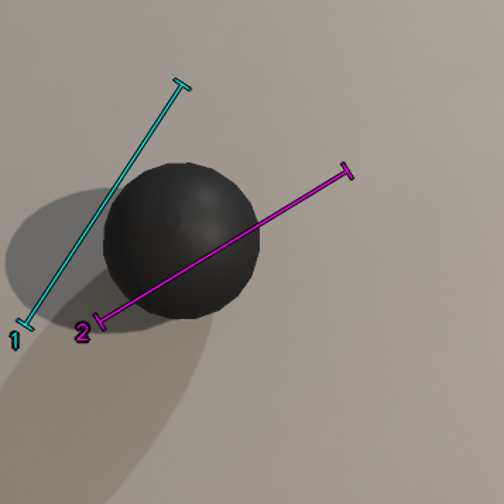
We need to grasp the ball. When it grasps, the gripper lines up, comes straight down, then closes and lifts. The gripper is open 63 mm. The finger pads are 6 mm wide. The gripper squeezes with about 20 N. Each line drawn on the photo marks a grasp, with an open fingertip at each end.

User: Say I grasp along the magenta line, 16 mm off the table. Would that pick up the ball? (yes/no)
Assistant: yes
